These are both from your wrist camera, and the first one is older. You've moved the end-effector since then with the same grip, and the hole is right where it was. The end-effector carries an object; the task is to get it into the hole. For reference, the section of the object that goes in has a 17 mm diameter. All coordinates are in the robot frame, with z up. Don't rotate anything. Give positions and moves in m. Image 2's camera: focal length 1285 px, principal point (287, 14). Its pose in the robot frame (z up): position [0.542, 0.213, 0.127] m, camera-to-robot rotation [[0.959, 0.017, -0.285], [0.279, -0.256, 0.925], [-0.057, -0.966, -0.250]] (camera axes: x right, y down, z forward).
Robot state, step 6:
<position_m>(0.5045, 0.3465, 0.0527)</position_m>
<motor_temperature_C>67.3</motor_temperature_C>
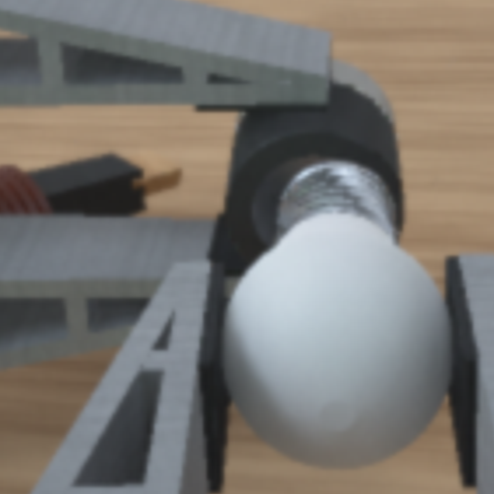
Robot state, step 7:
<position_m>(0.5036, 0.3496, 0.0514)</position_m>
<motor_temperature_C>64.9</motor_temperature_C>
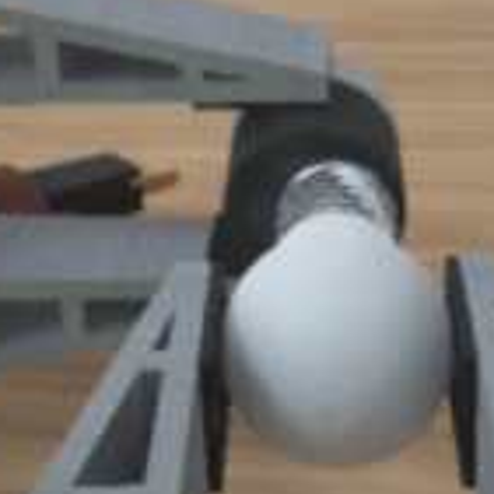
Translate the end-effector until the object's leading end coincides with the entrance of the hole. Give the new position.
(0.5004, 0.3493, 0.0514)
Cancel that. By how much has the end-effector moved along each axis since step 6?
(-0.0009, 0.0031, -0.0013)
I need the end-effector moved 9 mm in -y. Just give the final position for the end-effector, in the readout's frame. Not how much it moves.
(0.5036, 0.3406, 0.0514)
